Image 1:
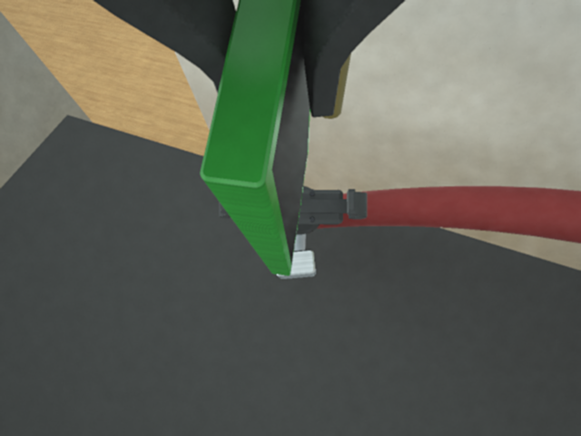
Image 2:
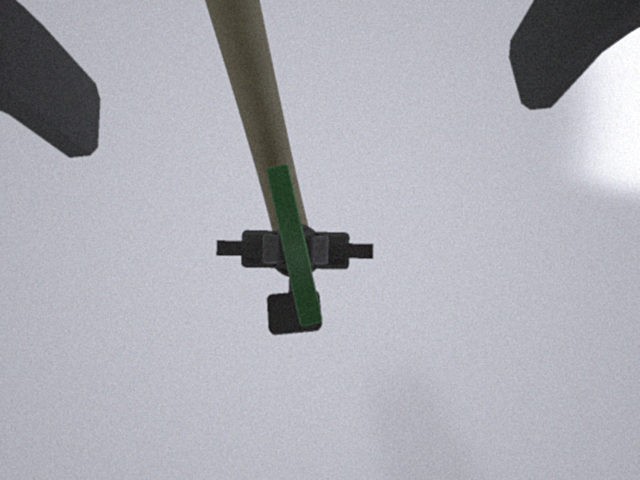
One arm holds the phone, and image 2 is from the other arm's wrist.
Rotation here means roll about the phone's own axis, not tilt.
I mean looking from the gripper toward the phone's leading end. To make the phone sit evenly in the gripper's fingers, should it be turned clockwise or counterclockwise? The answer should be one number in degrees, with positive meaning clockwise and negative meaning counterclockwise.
-14
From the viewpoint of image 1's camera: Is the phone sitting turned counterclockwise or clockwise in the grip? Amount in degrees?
14° clockwise
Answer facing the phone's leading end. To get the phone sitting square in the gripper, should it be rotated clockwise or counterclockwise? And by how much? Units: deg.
14° clockwise
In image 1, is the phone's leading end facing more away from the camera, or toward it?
Away
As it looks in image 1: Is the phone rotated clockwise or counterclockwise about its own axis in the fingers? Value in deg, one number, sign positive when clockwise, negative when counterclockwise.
14
